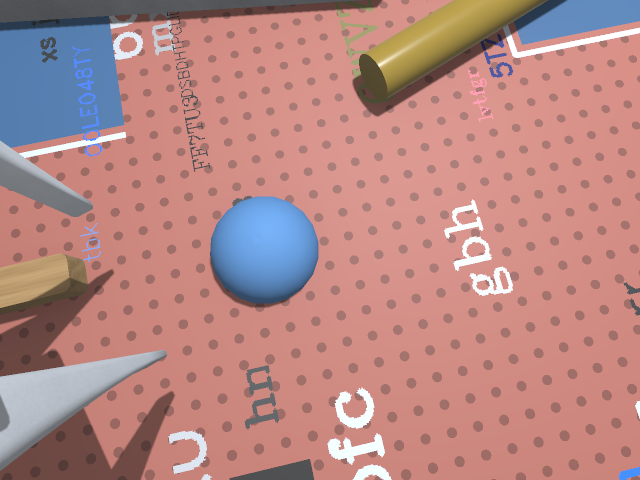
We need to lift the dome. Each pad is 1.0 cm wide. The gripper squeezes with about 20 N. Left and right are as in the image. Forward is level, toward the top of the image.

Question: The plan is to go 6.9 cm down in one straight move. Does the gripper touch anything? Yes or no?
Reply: Yes
